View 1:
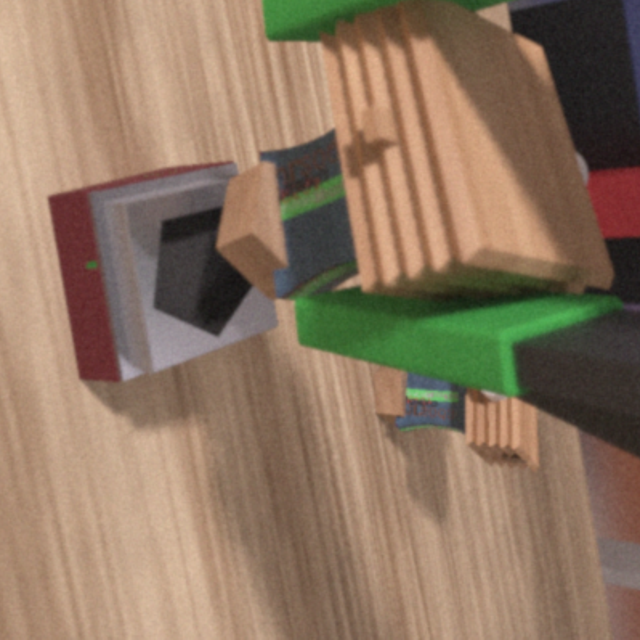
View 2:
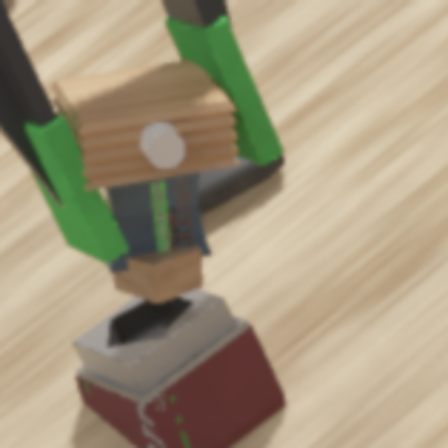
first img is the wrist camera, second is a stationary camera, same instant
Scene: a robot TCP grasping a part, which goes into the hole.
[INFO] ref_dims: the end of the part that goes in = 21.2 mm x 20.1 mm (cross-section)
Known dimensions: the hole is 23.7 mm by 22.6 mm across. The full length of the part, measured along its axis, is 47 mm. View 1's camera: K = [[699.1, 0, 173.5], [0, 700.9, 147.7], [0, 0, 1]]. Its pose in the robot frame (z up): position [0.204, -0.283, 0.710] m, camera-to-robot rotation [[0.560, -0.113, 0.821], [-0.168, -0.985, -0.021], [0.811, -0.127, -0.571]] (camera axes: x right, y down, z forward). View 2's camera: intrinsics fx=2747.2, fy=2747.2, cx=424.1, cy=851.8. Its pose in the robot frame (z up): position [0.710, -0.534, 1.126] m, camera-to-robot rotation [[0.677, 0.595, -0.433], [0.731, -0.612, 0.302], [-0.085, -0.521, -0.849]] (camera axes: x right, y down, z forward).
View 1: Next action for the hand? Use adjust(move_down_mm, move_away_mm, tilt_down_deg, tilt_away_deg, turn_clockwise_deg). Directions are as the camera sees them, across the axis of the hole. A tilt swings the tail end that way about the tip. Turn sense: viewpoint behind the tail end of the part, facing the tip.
adjust(6.3, -4.7, 18, -4, -19)
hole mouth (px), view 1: [206, 268]
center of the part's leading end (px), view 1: [260, 236]
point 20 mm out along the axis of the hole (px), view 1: [279, 278]
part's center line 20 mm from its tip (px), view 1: [349, 199]
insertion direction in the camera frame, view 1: [-0.52, 0.07, 0.85]
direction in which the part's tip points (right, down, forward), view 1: [-0.57, 0.37, 0.73]
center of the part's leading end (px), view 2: [160, 283]
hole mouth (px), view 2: [146, 319]
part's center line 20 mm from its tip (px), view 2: [152, 203]
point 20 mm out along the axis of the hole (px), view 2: [111, 248]
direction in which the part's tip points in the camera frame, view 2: [0.04, 0.80, 0.60]
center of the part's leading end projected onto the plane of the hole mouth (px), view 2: [175, 313]
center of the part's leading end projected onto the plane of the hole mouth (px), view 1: [231, 234]
